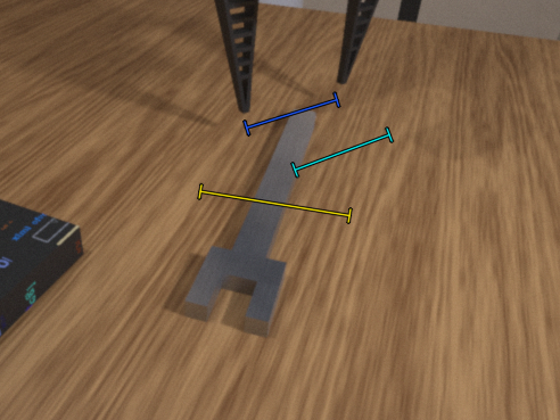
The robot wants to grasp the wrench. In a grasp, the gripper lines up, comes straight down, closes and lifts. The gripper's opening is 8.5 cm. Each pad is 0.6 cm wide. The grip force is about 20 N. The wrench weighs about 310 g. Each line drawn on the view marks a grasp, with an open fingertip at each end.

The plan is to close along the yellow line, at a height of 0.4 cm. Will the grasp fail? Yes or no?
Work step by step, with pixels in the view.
Open fingertips: [200, 191] and [349, 215]
Way in: clear.
The fingers overlap it by 0.6 cm from their tips.
Width at the pads: 1.6 cm
Once gripped, the pads press on it head-on.
Weight: about 310 g
Center of mass: [271, 201], 0.1 cm horizontally from the middle of where it's gripped
The pads can hold that.
Answer: No
